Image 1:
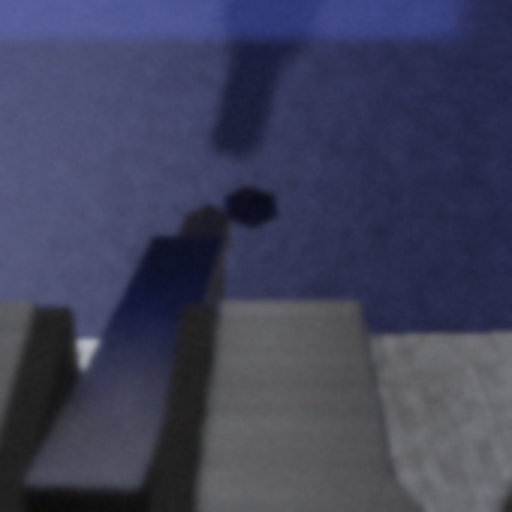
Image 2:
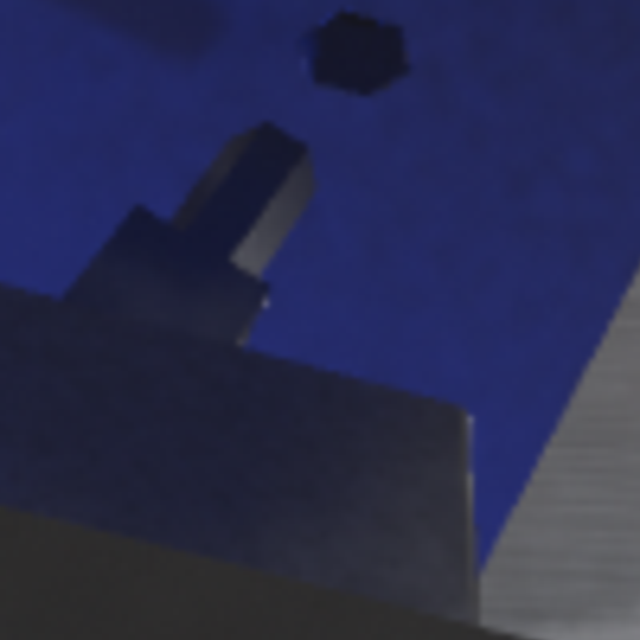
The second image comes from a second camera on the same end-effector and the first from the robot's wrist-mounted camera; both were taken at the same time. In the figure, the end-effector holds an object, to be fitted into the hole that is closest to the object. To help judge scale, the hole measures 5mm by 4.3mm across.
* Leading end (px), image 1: (208, 226)
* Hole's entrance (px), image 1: (250, 207)
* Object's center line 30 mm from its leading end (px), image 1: (123, 443)
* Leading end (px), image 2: (275, 161)
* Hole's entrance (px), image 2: (354, 56)
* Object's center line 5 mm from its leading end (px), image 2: (222, 236)
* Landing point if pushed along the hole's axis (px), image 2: (283, 89)
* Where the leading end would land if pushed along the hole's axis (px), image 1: (214, 187)
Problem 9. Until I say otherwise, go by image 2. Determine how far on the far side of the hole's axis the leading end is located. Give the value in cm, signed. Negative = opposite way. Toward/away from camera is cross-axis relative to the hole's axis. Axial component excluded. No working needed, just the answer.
0.22
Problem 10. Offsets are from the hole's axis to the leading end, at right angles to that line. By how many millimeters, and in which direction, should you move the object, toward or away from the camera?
2.2 mm toward the camera
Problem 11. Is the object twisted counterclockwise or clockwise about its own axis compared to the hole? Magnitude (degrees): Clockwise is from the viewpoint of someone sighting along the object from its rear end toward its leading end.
Clockwise, 1 degree
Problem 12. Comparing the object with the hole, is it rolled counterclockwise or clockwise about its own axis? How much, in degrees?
Clockwise, 1 degree
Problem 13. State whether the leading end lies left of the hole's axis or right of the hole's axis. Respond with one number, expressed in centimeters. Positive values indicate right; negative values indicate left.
-0.30
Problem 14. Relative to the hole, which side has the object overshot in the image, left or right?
Left
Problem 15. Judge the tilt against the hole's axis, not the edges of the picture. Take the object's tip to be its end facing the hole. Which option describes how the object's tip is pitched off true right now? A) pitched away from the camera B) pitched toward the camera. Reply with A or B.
A
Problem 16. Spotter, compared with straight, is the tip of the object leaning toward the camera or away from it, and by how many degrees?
Away from the camera, 3°
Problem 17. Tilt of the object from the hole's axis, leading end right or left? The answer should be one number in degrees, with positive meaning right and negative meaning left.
21
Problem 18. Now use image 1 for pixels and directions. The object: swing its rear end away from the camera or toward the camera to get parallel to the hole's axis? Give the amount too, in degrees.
Away, 21 degrees
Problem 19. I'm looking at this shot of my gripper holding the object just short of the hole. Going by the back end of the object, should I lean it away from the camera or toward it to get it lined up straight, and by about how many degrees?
Away from the camera, 21°
